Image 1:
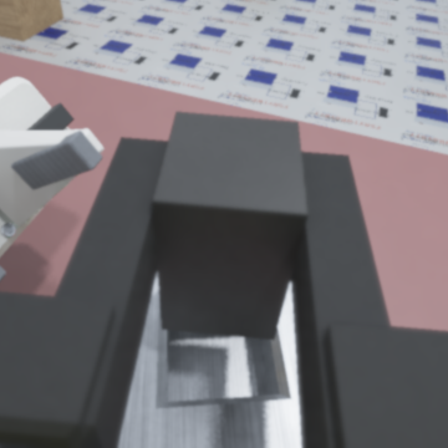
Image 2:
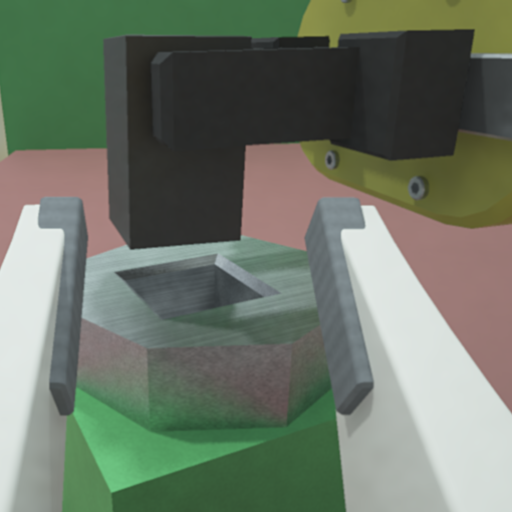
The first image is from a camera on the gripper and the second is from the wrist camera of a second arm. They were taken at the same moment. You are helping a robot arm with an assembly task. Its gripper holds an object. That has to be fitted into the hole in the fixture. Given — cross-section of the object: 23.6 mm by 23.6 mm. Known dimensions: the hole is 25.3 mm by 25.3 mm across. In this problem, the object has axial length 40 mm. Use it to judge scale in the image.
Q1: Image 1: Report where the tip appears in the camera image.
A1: [221, 285]
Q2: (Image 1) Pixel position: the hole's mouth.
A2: [219, 338]
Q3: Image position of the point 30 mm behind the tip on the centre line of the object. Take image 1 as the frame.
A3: [230, 194]
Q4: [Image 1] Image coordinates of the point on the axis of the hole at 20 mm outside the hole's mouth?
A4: [223, 289]
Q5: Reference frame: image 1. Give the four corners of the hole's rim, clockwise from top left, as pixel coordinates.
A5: [167, 293], [263, 289], [281, 390], [165, 397]
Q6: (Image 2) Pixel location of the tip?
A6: [170, 229]
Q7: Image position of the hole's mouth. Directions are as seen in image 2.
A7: [193, 282]
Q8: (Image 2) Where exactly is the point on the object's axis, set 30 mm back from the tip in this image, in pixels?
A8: [171, 87]
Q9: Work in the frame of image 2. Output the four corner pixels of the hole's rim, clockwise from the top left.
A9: [124, 273], [214, 256], [269, 291], [165, 314]
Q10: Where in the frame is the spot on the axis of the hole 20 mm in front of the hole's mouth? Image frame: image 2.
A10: [192, 198]
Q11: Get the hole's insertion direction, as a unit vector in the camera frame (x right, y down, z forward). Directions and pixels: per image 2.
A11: [0.03, 0.93, 0.37]
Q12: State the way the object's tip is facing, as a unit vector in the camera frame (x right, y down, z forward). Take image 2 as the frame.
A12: [0.00, 0.93, 0.36]
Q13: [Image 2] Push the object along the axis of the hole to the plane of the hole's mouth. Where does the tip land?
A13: [172, 285]
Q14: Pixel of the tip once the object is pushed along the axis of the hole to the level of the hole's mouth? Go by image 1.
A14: [219, 317]
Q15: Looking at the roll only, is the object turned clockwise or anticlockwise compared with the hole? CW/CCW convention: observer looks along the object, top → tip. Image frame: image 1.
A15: clockwise
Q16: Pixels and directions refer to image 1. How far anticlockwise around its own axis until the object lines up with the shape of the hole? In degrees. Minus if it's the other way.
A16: +9
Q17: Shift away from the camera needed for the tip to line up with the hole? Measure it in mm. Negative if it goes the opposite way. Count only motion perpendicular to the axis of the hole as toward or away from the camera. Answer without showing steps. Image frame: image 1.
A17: -5.3
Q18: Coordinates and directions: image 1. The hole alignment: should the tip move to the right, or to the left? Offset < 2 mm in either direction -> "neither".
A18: neither
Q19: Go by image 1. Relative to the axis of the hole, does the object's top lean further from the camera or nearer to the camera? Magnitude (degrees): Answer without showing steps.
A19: nearer, 2 deg
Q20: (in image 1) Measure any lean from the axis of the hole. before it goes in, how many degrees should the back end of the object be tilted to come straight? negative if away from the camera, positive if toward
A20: -2°
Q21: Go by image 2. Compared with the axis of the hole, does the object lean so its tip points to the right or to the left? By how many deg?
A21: left, 1 deg
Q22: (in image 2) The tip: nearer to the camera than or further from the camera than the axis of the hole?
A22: nearer
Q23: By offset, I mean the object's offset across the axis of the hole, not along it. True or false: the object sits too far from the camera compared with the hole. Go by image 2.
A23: False
